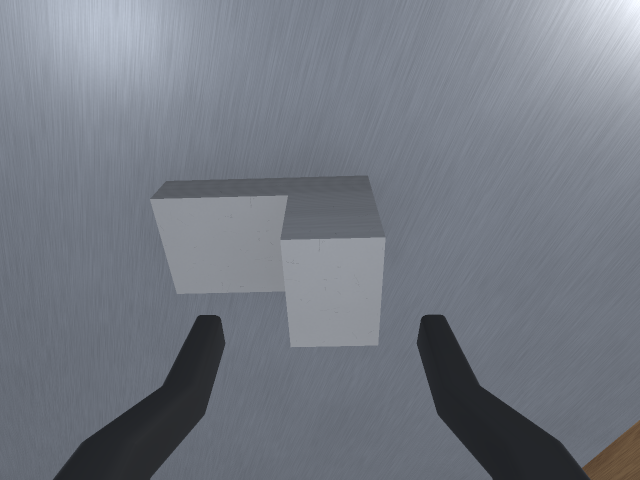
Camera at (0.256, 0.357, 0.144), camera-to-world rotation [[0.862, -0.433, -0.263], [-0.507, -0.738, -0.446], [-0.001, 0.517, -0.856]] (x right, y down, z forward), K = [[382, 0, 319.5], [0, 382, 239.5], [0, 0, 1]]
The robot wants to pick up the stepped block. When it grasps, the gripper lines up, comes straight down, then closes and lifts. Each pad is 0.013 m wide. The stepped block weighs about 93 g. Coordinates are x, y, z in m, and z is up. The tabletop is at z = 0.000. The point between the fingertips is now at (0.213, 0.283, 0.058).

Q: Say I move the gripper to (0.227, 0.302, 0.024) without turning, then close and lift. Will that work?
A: Yes.

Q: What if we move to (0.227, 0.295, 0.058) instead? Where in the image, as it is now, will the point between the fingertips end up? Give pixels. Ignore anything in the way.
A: (343, 286)

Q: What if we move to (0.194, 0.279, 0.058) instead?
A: (276, 362)
